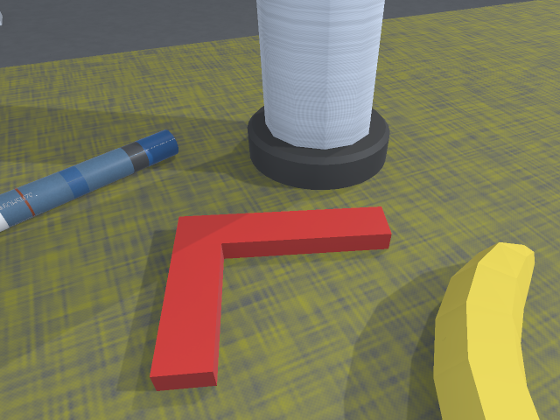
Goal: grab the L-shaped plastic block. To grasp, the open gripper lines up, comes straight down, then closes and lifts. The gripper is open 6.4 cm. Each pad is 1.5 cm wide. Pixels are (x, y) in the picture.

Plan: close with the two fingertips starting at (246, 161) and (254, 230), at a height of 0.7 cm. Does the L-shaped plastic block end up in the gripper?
No
